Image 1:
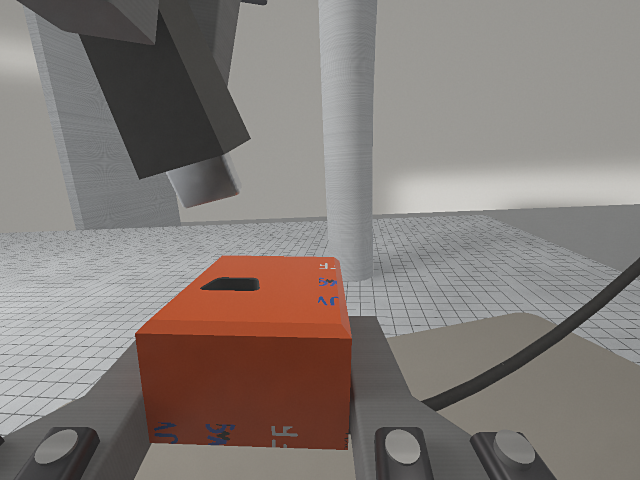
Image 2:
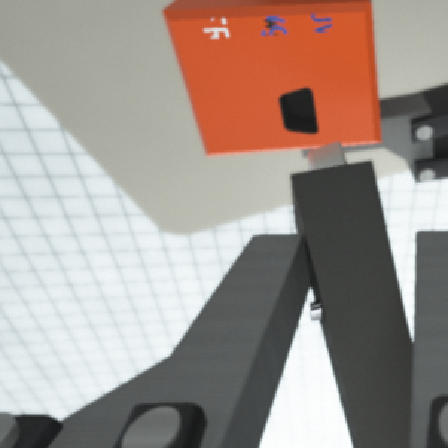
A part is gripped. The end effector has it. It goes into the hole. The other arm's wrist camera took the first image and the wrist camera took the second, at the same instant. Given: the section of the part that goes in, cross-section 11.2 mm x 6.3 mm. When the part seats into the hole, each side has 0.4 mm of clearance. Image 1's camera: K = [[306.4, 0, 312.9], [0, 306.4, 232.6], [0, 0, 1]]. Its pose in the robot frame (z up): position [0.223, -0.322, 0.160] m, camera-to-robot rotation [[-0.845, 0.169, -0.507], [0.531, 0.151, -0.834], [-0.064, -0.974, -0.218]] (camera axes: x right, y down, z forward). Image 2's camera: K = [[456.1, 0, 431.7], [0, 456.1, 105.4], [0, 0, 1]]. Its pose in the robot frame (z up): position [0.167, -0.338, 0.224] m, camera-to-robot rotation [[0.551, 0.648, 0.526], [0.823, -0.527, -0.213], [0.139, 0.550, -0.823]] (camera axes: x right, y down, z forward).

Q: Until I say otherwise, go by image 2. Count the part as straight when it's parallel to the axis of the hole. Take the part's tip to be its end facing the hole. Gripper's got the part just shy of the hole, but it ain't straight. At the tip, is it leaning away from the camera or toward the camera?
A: Toward
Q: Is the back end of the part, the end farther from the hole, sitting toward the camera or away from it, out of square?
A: Away from it
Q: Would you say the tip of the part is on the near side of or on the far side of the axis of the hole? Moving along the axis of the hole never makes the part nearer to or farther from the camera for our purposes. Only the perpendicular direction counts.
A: near side
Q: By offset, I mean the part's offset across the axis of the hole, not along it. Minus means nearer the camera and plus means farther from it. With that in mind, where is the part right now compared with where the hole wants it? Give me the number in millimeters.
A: -2.1 mm
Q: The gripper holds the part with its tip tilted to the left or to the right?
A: The tip is tilted to the left.
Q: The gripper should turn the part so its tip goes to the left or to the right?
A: So the tip goes to the right.
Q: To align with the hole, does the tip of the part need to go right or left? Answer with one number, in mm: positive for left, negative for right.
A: 6.9
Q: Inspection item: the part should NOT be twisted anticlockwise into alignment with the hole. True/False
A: False
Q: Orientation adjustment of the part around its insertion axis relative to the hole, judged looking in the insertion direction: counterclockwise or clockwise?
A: counterclockwise
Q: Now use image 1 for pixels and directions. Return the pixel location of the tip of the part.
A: (217, 196)
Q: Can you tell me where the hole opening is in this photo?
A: (233, 283)
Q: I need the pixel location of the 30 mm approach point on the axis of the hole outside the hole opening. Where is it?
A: (225, 141)
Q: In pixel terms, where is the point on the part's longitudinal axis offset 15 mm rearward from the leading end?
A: (179, 111)
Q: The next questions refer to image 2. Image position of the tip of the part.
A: (324, 161)
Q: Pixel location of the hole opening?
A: (298, 112)
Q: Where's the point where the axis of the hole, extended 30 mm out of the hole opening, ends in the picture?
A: (277, 201)
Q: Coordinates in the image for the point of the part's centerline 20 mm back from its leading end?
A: (347, 255)
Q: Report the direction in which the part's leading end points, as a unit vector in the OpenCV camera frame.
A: [-0.34, -0.69, 0.64]
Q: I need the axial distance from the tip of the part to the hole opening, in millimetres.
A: 19.8 mm
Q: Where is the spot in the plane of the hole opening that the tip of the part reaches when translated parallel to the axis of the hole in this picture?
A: (330, 109)
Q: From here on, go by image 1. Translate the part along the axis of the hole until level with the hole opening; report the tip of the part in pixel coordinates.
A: (223, 297)
